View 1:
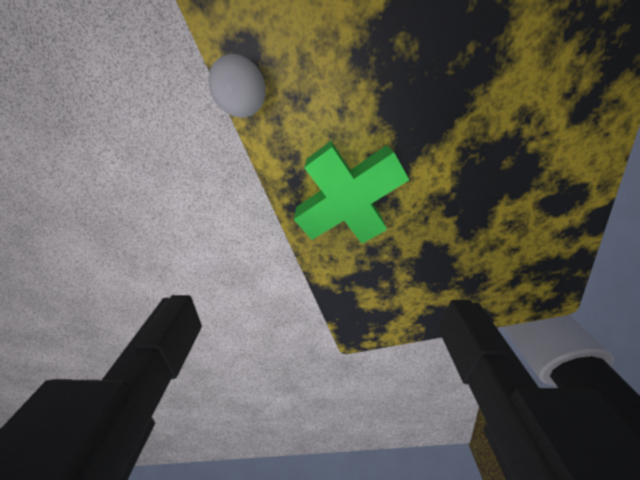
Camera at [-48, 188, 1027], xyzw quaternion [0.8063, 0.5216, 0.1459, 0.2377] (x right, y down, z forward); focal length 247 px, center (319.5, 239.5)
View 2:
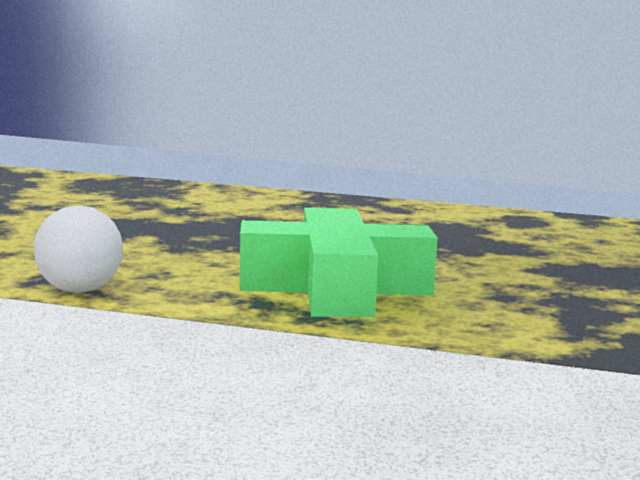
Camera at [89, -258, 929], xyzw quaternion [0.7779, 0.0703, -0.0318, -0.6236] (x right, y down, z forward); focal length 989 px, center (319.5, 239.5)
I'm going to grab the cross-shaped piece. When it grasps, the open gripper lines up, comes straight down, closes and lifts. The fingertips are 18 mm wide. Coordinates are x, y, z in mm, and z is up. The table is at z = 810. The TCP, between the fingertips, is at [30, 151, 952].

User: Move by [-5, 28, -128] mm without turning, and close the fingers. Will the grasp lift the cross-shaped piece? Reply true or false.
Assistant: true

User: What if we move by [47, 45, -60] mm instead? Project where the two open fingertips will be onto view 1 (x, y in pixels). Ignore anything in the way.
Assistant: [329, 269] and [486, 272]

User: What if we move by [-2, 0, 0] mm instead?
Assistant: [194, 308] and [442, 312]

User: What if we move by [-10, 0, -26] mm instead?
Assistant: [206, 258] and [419, 262]

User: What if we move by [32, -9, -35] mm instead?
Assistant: [243, 303] and [415, 306]

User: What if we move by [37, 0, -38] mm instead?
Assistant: [260, 302] and [429, 305]

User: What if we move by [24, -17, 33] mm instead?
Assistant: [166, 428] and [444, 433]

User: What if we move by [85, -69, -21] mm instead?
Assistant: [211, 386] and [356, 389]

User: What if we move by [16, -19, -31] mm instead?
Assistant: [211, 296] and [393, 299]
